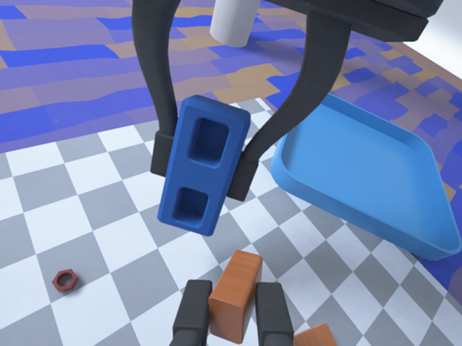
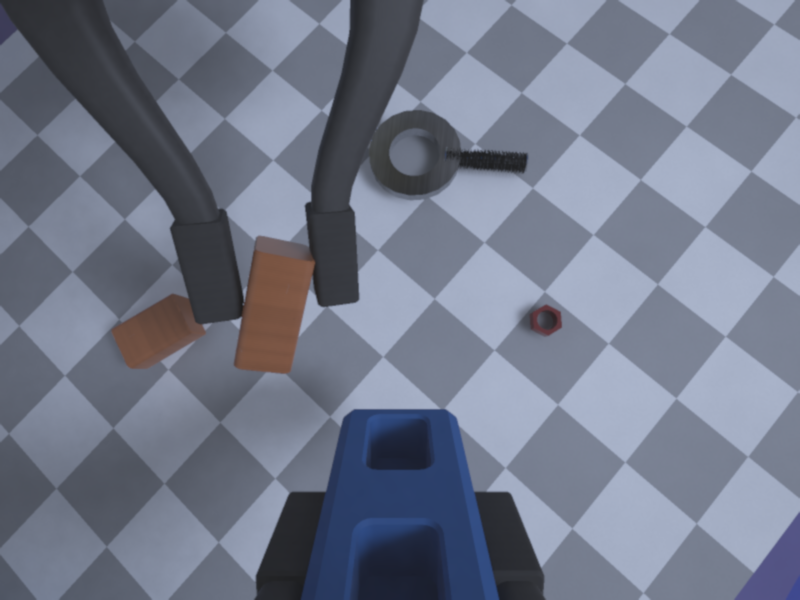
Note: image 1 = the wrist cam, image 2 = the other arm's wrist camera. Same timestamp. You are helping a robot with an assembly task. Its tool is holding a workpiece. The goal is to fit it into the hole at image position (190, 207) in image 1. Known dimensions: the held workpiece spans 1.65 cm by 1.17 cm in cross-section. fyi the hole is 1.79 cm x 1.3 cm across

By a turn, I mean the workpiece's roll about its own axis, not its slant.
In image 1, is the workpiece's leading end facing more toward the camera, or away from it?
Away
